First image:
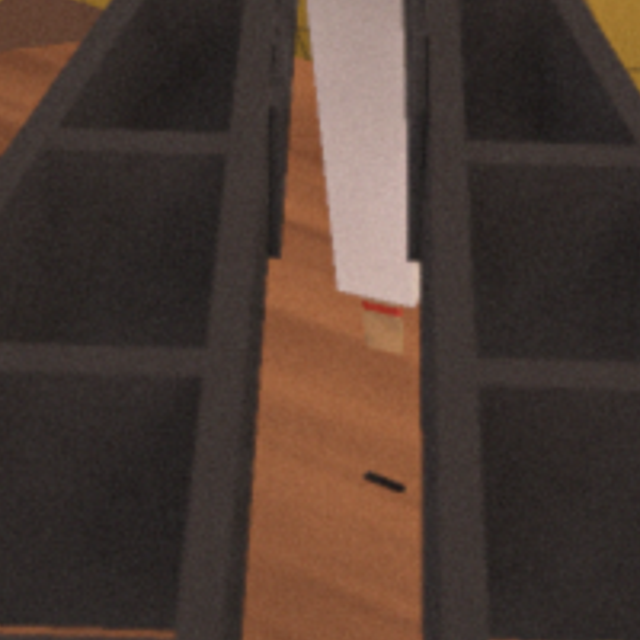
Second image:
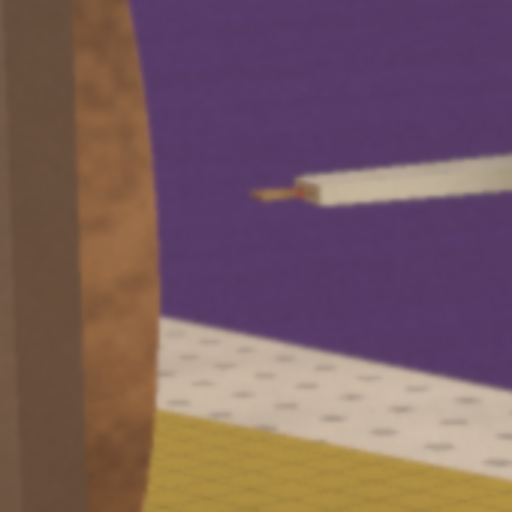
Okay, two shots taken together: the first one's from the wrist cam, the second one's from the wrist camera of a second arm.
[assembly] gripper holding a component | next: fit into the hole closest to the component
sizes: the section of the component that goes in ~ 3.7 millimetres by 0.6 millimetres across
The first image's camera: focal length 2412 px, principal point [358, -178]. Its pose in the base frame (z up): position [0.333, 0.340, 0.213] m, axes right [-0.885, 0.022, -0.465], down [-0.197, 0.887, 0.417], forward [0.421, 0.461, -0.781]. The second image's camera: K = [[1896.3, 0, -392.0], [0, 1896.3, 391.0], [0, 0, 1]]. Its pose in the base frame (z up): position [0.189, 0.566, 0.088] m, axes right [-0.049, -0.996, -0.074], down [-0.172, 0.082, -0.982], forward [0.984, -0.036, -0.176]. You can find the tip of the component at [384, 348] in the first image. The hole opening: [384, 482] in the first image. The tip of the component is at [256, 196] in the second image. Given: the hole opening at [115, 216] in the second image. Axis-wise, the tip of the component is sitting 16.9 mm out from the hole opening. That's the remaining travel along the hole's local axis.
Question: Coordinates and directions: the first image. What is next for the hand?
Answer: Swing the component's back end 5.1° right, pivoting on its leading end. Roll it 4.4° clockwise, as seen from its back end. Shift the component 1.1 mm to the far side. Then slide it straight in.
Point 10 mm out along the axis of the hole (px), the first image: [387, 399]
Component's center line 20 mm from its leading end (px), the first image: [371, 160]
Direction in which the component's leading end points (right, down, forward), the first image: [0.06, 0.89, 0.45]
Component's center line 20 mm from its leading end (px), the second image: [417, 181]
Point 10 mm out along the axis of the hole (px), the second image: [199, 210]
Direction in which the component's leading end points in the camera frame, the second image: [-0.99, 0.10, -0.07]
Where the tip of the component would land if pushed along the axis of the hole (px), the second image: [114, 206]
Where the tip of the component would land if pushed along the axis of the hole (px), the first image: [378, 490]
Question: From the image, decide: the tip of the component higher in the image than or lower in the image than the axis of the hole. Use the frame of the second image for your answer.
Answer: Higher
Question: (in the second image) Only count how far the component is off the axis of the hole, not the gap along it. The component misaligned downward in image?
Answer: No
